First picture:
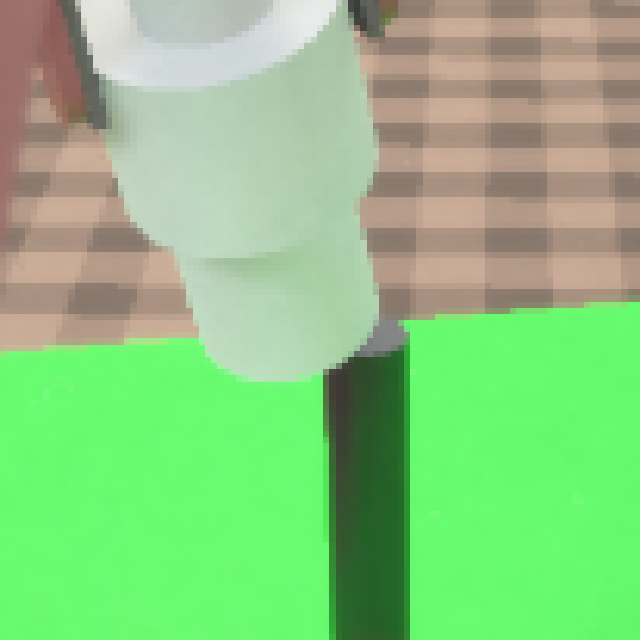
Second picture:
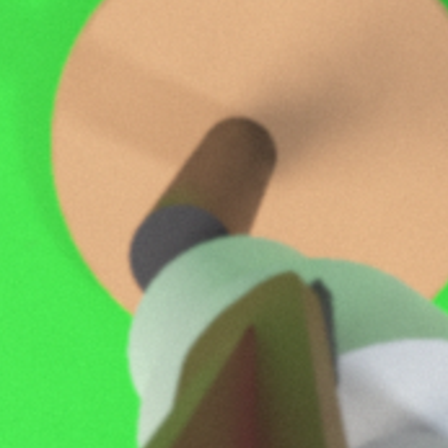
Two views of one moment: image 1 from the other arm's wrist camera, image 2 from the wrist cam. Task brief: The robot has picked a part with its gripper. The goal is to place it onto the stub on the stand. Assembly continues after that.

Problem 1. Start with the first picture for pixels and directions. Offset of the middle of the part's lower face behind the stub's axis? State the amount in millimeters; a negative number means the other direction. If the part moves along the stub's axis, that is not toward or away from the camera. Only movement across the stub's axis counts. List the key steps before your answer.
The first picture: leading end at (289, 317), stub at (365, 334)
The second picture: leading end at (238, 344), stub at (182, 258)
Let g be the gap along the axis, d the offset away from the first picture's camera, and s the offset to the right in the first picture
s ≈ -9.0 mm
In the first picture it looks 2.2 mm out along the axis: 0.88 g + 0.48 d + 0.01 s = 2.2
In the second picture it looks 8.6 mm across the axis (right is positive): -0.67 d - 0.75 s = 8.6
Solving: g = 4.1 mm, d = -2.8 mm
So: -2.8

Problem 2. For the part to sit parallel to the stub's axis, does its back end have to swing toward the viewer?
no

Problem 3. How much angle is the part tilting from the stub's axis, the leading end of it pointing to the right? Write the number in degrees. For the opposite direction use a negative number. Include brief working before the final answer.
Leading end at (289, 317)
30 mm back along its center line: (239, 129)
If it were straight, that would be at (280, 86)
The difference has a component of 40.8 px to the left
At about 8.98 px/mm, that's 40.8 / 8.98 = 4.5 mm
Its back end leans asin(4.5 / 30) = 9° that way, so its leading end points to the right
So: 9
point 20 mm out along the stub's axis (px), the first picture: (362, 185)
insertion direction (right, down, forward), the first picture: [0.03, 0.89, 0.46]
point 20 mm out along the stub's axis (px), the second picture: (157, 303)
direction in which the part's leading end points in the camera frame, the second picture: [-0.26, -0.35, 0.90]
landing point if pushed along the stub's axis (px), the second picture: (241, 334)
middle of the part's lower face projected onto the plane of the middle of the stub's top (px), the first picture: (290, 348)

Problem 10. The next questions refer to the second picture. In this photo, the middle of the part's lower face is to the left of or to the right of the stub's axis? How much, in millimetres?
5.7 mm right

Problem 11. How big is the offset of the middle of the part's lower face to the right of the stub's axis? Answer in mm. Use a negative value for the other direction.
5.7
